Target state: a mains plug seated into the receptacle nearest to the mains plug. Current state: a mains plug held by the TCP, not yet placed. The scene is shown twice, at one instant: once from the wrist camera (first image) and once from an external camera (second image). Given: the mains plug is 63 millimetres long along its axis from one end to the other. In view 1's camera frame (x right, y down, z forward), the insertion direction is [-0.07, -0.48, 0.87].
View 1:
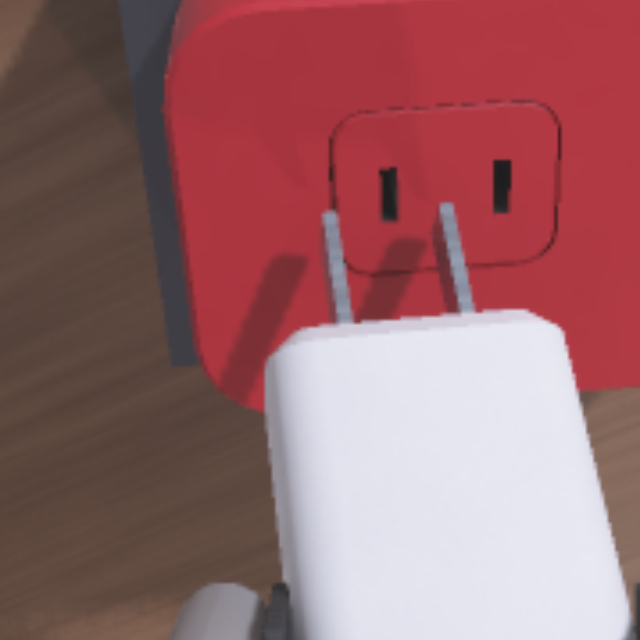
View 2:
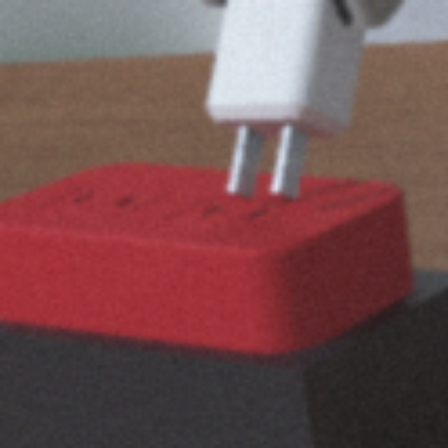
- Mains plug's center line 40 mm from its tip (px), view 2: [295, 24]
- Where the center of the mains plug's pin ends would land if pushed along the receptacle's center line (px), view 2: [264, 212]
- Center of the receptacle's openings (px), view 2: [235, 211]

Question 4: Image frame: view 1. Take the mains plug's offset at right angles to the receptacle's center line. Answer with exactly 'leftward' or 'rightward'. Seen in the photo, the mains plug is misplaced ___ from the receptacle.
leftward

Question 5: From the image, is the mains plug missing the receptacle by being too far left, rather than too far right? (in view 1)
Yes
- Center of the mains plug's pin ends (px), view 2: [262, 197]

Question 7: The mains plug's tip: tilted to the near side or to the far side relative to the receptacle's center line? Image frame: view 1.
Near side
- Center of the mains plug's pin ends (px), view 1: [384, 219]

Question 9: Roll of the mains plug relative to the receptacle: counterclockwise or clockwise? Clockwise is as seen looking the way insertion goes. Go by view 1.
Clockwise
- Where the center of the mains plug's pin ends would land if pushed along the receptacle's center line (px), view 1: [381, 205]
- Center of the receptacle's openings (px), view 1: [445, 191]
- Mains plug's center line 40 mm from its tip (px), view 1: [446, 582]

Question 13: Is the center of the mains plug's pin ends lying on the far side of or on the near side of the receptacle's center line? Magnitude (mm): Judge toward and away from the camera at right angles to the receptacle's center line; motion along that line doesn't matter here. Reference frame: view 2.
Near side, 3.8 mm

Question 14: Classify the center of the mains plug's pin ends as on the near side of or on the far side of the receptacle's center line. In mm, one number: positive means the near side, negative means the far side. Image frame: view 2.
3.8
